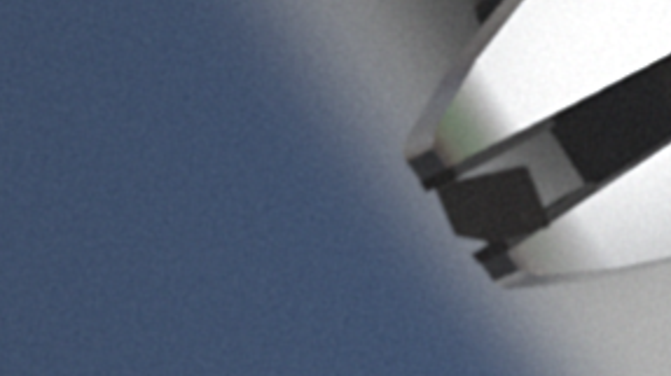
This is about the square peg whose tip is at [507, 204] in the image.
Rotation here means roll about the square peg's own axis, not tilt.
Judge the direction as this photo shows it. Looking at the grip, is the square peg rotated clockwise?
yes

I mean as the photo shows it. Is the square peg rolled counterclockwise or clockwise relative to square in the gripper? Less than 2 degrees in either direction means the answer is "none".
clockwise
